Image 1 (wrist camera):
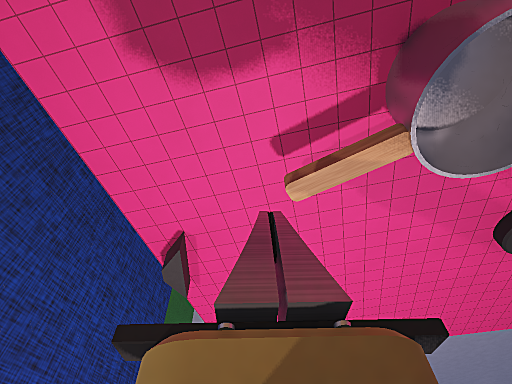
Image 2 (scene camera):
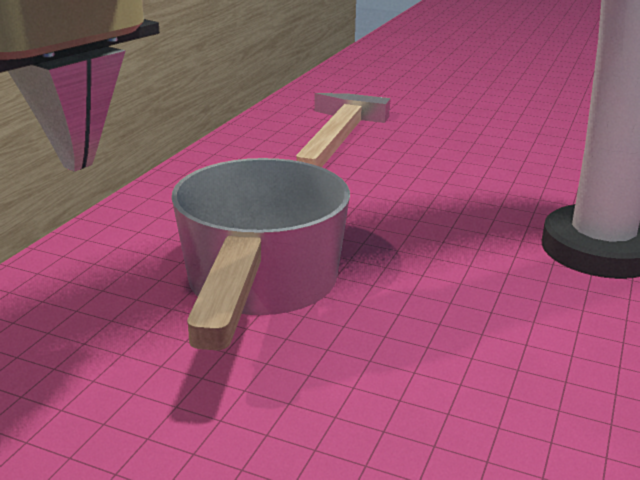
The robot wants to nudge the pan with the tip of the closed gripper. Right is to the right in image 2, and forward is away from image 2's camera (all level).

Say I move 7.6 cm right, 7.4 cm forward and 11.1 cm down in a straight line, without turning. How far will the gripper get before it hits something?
About 11.3 cm
